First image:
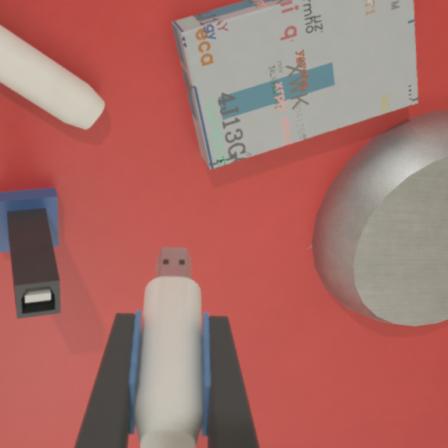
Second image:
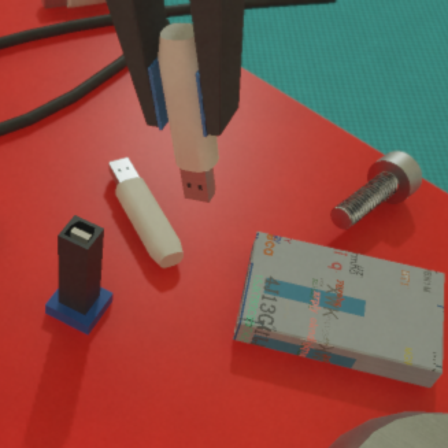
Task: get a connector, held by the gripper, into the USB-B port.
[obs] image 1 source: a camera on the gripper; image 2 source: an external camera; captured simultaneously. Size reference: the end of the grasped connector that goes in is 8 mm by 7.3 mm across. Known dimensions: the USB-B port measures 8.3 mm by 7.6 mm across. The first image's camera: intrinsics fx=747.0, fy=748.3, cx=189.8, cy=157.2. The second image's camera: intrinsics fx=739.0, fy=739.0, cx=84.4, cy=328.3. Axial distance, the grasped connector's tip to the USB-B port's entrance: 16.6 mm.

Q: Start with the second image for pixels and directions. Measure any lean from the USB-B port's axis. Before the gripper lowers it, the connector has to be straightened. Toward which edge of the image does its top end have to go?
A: Right
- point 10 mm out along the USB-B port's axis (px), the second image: (81, 209)
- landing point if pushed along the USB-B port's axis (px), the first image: (157, 222)
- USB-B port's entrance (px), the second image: (81, 231)
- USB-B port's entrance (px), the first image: (38, 299)
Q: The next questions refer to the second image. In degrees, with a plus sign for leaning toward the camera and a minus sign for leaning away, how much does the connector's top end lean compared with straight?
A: -4°
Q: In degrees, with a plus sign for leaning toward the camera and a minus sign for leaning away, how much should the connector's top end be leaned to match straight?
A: +4°
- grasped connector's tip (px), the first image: (173, 259)
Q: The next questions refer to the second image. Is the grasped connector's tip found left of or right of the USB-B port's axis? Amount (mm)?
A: right, 35.3 mm
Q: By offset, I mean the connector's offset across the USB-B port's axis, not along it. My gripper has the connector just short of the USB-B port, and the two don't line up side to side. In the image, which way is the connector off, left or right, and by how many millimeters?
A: Right, 35.3 mm
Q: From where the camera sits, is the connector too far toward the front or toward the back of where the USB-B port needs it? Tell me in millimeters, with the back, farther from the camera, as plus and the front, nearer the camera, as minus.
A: +5.9 mm
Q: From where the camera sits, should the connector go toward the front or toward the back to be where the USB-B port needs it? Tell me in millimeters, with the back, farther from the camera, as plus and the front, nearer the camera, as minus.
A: -5.9 mm
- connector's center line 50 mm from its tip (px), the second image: (180, 39)
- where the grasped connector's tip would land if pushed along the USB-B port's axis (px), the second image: (194, 230)
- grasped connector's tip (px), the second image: (201, 193)
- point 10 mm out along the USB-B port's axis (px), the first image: (42, 325)
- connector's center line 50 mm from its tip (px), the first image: (168, 435)
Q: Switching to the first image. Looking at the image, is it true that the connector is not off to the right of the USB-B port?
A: No
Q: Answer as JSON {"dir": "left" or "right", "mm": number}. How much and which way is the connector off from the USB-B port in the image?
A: {"dir": "right", "mm": 33.6}
